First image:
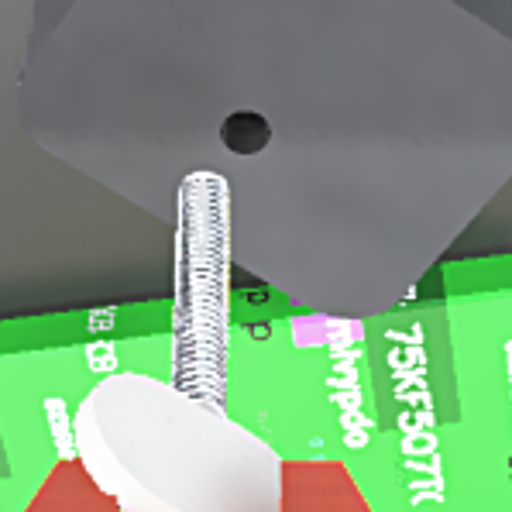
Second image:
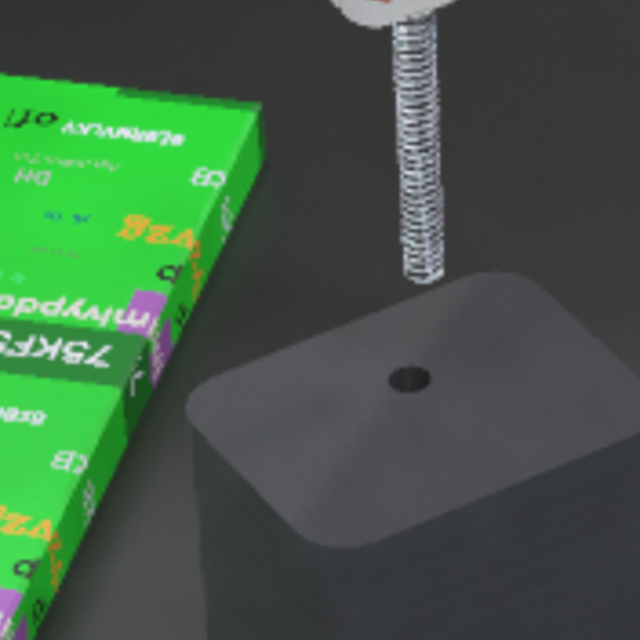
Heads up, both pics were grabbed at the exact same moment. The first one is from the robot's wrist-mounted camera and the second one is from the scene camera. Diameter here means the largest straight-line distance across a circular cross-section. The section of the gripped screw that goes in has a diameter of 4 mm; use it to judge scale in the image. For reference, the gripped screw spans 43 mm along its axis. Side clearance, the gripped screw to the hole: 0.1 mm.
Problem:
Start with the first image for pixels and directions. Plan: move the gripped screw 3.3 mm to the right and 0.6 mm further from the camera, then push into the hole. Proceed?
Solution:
Yes. It's already straight, so go ahead.
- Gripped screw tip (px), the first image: (204, 191)
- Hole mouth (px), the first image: (245, 132)
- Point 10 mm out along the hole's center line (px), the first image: (245, 193)
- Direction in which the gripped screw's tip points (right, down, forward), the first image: [0.01, -0.48, 0.88]
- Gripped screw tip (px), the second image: (424, 272)
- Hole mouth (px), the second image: (409, 379)
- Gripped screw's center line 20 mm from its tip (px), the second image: (416, 101)
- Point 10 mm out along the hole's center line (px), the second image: (404, 296)
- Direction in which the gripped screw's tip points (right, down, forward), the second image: [0.06, 0.76, 0.65]
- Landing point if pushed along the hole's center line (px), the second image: (429, 361)
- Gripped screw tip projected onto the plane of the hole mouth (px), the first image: (207, 125)
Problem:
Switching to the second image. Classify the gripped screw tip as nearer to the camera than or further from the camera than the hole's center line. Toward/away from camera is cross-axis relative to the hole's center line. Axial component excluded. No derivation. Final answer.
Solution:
Further
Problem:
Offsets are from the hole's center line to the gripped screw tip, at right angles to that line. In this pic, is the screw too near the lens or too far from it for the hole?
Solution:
Too far
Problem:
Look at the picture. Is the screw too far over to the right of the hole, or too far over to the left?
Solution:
right
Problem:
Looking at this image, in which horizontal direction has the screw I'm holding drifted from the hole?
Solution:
To the right.
